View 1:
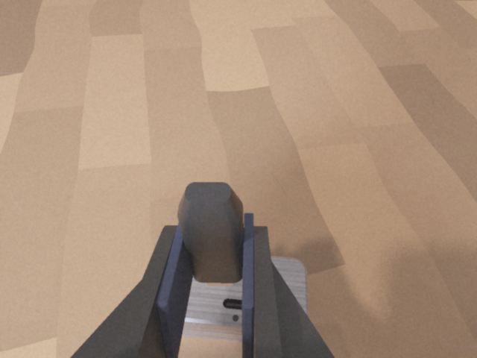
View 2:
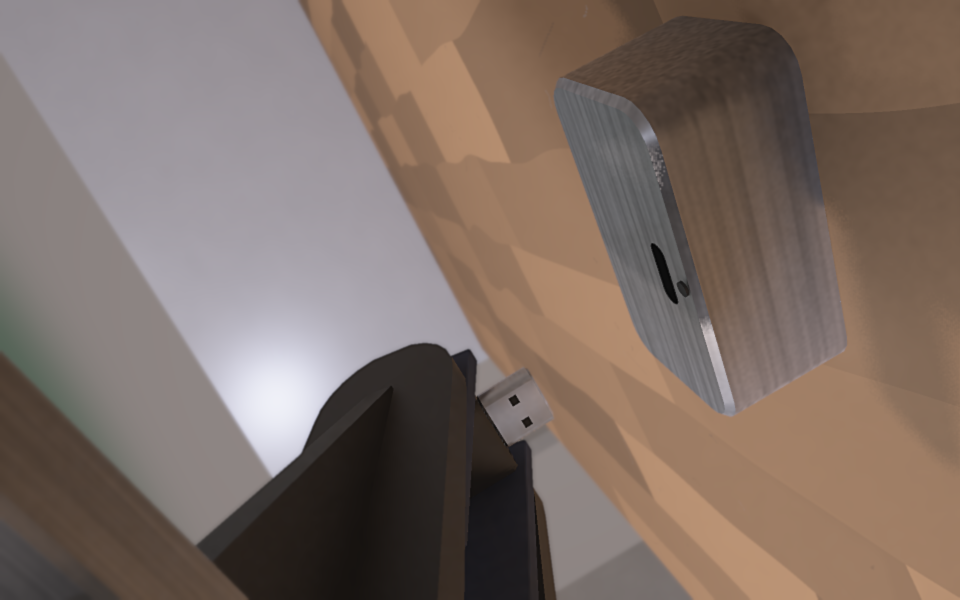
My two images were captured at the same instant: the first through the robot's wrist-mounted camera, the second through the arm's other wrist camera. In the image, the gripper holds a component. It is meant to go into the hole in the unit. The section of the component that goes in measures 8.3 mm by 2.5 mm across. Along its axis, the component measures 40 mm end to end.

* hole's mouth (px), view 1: (236, 304)
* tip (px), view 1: (220, 282)
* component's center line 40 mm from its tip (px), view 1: (208, 192)
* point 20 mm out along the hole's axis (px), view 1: (239, 278)
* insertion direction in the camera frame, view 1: [-0.04, 0.63, 0.78]
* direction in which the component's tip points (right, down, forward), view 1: [0.02, 0.65, 0.76]
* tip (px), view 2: (540, 391)
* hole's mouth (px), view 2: (664, 274)
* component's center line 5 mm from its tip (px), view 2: (505, 413)
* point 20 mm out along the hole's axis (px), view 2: (522, 353)
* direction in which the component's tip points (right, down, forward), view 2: [0.85, -0.52, 0.04]
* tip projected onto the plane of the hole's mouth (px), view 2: (681, 312)
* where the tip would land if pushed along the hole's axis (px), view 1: (220, 307)

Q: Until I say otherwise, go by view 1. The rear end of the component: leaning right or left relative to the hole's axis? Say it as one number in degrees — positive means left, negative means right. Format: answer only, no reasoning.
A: 4

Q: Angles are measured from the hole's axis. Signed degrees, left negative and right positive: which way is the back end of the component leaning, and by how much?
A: -4°

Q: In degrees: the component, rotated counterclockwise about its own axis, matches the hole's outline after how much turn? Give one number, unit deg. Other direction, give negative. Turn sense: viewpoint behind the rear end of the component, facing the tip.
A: -3

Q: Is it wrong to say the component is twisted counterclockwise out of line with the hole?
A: No

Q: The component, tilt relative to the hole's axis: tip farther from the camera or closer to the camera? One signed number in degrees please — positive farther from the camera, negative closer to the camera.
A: -1

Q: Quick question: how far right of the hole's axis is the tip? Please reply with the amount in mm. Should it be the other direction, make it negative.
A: -5

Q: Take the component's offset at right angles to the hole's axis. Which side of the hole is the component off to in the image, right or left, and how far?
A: Left, 5 mm

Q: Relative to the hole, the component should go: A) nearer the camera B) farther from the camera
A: B

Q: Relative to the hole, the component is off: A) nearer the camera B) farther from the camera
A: A
